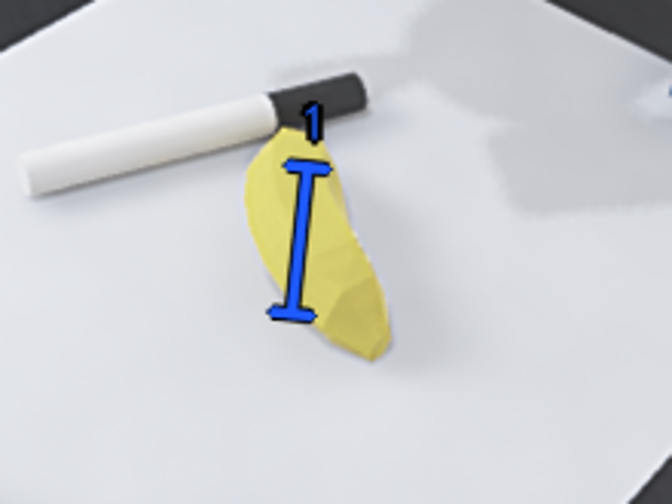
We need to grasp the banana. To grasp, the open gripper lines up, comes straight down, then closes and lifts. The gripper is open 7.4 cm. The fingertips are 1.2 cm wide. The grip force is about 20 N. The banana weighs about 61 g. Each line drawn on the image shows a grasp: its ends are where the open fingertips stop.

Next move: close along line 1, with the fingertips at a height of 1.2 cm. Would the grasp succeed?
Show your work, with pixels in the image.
Open fingertips: [291, 313] and [307, 167]
Way in: a finger hits the banana at [296, 135].
Answer: No.
